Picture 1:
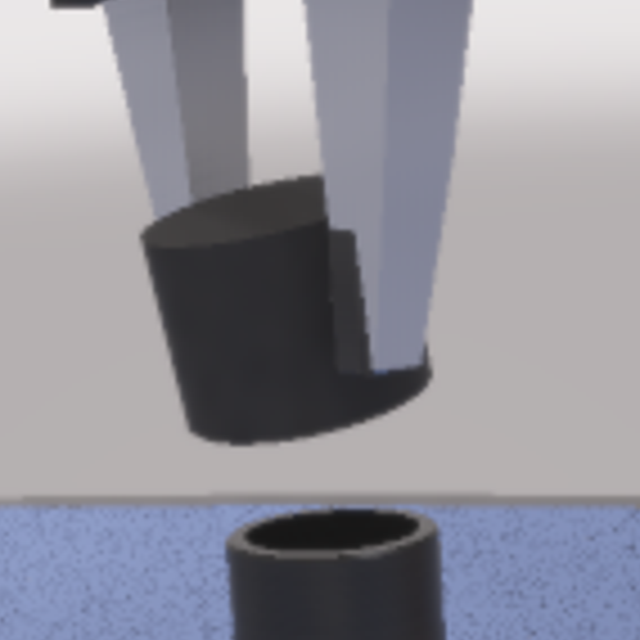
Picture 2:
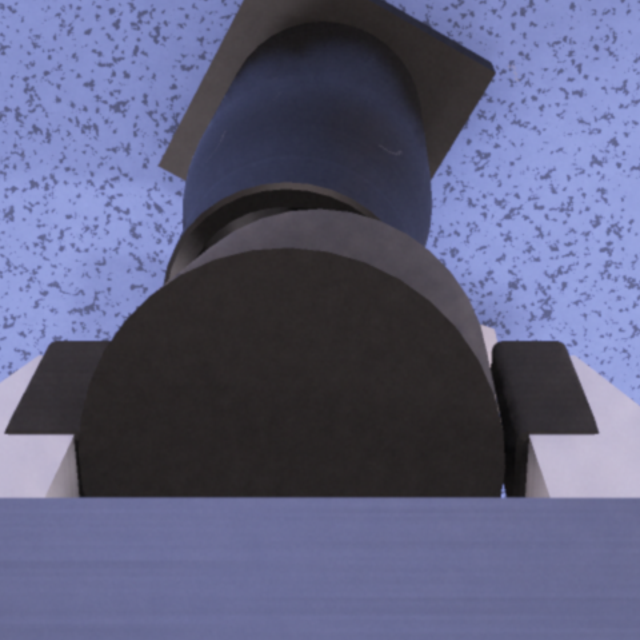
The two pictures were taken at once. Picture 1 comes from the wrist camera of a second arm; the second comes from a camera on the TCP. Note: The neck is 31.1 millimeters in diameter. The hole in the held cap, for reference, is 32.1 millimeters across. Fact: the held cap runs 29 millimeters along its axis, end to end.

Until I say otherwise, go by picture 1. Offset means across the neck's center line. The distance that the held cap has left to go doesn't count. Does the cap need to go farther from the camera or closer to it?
Closer to the camera, by 4.1 mm.
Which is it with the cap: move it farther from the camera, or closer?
Move it closer to the camera, 4.1 mm.
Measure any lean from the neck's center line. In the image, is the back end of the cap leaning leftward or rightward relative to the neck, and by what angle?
Leftward, 8°
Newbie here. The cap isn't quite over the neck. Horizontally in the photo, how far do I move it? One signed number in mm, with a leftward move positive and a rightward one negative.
-1.9 mm
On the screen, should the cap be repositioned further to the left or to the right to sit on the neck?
It should be repositioned further to the right.
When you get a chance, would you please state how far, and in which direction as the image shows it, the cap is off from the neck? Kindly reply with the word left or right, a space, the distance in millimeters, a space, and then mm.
left 1.9 mm
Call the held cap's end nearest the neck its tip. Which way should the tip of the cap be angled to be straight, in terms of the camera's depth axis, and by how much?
Toward the camera, 8°
